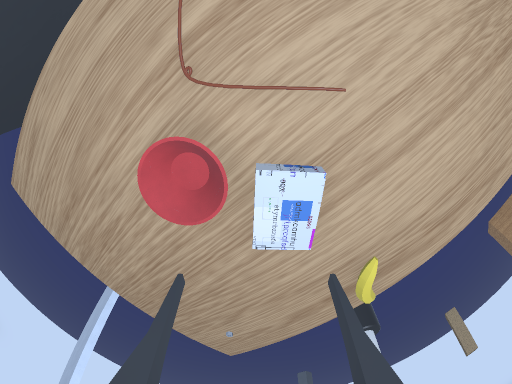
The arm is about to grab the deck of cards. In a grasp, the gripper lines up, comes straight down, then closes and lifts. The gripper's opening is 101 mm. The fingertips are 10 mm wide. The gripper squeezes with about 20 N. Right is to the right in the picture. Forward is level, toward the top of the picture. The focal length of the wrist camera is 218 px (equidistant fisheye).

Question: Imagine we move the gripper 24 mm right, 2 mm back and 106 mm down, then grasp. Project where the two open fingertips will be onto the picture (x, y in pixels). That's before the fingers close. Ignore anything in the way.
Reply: (232, 205) and (323, 204)

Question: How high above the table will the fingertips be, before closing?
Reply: 11 mm

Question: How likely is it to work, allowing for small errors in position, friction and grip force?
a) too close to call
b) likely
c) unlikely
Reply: b

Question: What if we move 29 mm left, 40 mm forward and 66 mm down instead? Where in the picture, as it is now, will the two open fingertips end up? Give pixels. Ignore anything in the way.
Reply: (165, 186) and (282, 185)

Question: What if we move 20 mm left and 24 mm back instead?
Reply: (166, 294) and (296, 299)

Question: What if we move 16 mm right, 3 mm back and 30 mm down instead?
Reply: (213, 253) and (338, 251)

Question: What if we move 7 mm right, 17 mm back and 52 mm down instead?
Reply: (208, 249) and (318, 248)
